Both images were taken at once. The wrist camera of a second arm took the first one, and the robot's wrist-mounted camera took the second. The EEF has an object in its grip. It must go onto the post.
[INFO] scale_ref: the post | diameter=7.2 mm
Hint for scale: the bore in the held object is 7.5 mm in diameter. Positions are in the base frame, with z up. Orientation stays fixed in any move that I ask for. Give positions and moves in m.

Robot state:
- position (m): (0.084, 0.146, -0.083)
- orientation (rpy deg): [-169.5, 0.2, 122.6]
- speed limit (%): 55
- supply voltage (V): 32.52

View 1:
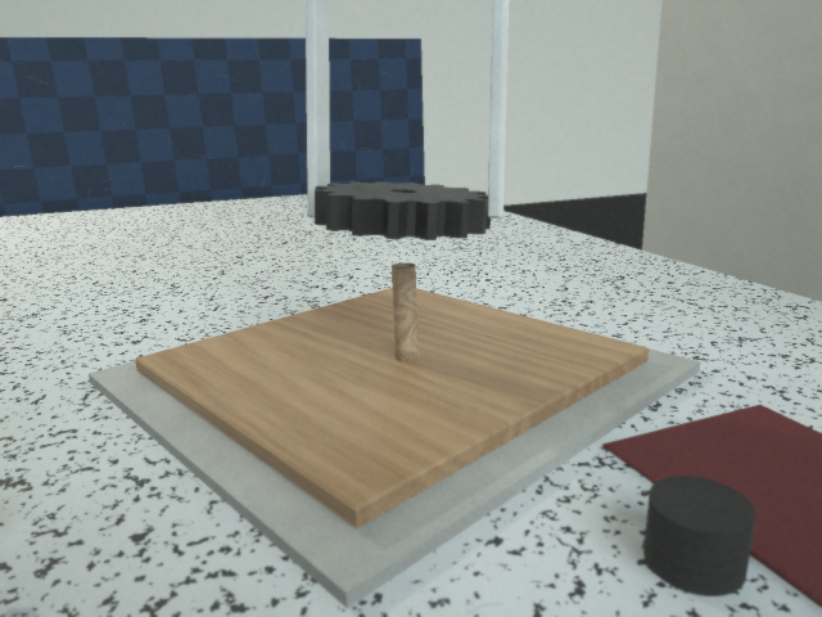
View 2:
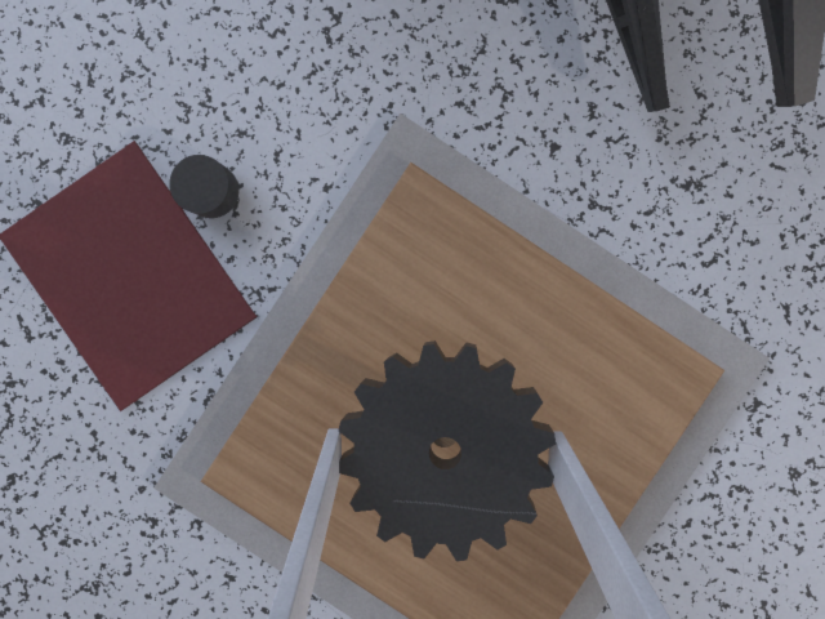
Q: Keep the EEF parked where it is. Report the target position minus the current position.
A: (0.000, 0.000, 0.000)

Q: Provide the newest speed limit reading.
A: 55%
